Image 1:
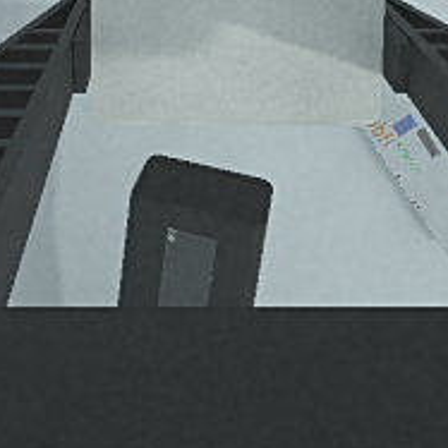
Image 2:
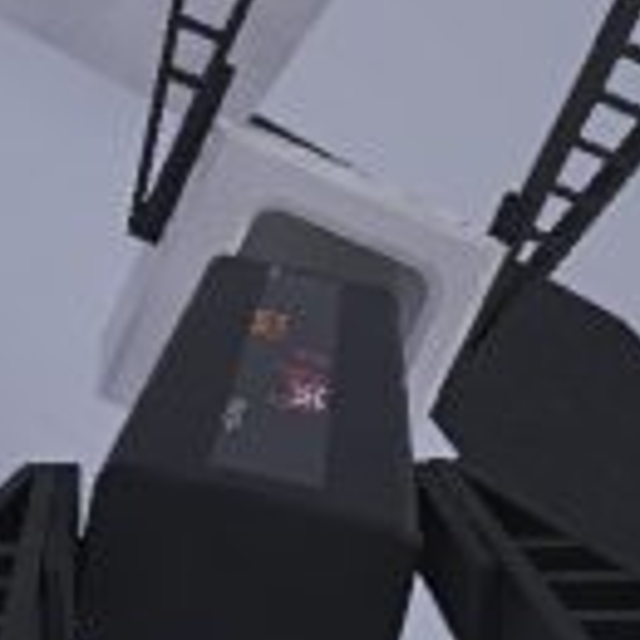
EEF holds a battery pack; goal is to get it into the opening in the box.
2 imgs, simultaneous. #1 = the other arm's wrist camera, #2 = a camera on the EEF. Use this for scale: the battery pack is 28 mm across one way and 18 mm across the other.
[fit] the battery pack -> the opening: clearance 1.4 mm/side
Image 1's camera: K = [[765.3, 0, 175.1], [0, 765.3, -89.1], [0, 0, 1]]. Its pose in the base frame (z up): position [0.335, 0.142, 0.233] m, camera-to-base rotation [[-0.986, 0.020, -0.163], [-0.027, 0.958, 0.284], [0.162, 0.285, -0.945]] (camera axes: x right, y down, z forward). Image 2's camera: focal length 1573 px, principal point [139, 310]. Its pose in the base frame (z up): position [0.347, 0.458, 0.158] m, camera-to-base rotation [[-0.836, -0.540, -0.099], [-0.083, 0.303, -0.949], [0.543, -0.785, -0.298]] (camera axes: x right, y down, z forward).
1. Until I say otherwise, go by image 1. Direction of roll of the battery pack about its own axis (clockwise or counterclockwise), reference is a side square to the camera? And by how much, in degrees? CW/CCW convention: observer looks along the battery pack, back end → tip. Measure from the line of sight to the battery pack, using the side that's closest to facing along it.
6° counterclockwise
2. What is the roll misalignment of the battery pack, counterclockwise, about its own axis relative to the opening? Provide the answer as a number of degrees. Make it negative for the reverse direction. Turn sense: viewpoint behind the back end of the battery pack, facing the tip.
+13
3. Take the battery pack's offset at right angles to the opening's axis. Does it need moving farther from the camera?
No.
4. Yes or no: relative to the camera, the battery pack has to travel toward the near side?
Yes
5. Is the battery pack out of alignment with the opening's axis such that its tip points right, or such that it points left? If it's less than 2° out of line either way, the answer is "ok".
Right
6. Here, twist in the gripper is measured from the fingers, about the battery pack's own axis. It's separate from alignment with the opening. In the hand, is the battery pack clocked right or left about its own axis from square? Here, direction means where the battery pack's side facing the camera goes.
Right
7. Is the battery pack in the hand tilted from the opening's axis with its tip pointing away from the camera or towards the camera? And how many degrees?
5° towards
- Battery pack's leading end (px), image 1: [204, 186]
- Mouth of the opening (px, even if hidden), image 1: [236, 90]
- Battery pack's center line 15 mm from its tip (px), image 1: [195, 249]
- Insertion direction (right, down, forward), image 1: [0.00, -0.99, -0.13]
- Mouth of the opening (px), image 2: [323, 300]
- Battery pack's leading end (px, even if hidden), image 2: [293, 329]
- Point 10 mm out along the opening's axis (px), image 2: [331, 312]
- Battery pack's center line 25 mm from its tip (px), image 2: [284, 373]
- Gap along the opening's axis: 22.2 mm
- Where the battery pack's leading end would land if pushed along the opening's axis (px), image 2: [279, 303]
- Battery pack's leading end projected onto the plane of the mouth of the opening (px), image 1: [204, 84]
